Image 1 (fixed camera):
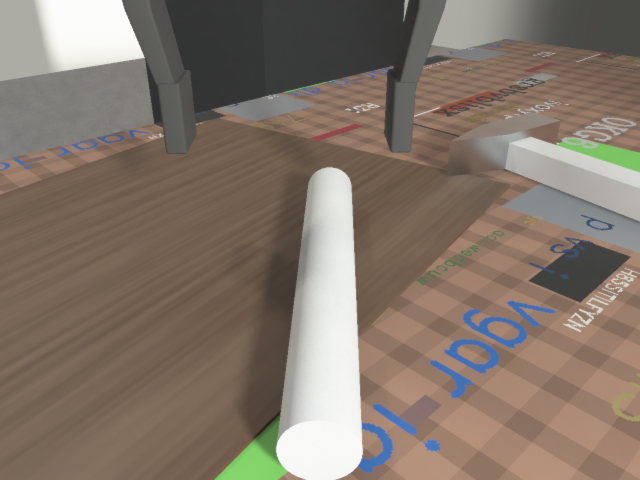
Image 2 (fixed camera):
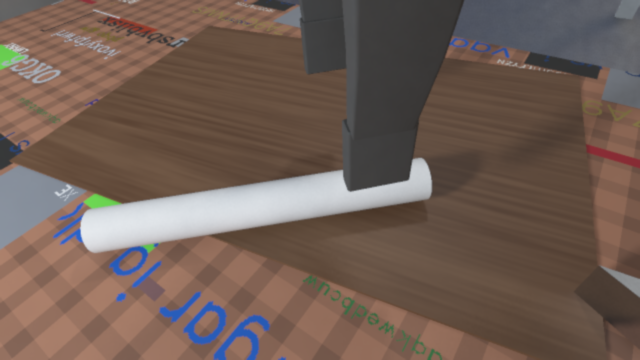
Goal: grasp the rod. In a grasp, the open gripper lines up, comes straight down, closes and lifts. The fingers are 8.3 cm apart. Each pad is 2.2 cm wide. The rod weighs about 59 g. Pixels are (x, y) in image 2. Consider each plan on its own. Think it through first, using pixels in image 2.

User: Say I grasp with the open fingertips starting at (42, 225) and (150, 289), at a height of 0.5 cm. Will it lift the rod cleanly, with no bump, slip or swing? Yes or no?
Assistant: Way in: clear.
The fingers overlap it by 1.8 cm from their tips.
They only catch its edge, so the first finger pushes it aside.
Answer: No

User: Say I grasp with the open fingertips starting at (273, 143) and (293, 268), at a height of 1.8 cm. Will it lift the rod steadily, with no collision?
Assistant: Way in: clear.
The fingers overlap it by 0.4 cm from their tips.
They meet a corner or a slope.
That's too steep for friction to hold.
Answer: No.

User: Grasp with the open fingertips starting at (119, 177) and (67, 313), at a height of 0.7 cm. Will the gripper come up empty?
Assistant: Way in: clear.
The fingers overlap it by 1.5 cm from their tips.
Width at the pads: 2.1 cm
Once gripped, the pads press on it head-on.
Weight: about 59 g
Center of mass: (263, 203), 8.2 cm horizontally from the middle of where it's gripped
The pads can hold that.
Answer: No.
